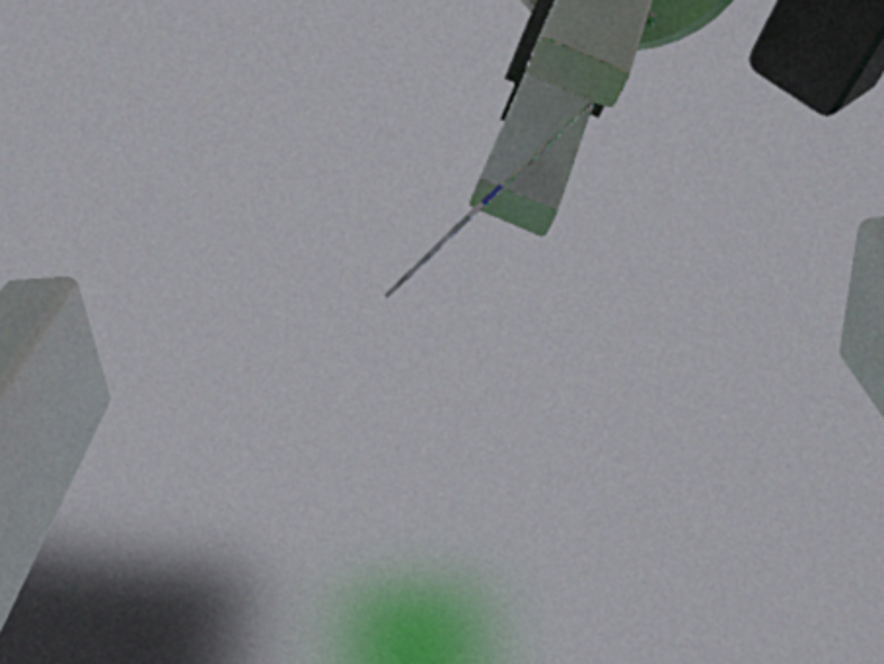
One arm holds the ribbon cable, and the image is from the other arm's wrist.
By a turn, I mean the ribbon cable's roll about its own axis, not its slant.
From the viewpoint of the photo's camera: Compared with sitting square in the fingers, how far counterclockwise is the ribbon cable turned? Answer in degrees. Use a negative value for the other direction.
-17
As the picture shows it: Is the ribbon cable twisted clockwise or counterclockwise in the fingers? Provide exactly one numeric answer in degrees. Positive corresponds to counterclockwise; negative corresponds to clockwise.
-17
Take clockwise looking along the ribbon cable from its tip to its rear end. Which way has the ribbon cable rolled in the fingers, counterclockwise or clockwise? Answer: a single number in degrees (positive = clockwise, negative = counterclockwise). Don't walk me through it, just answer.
+17
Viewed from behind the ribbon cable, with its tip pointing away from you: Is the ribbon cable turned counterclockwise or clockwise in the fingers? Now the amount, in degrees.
17 degrees counterclockwise
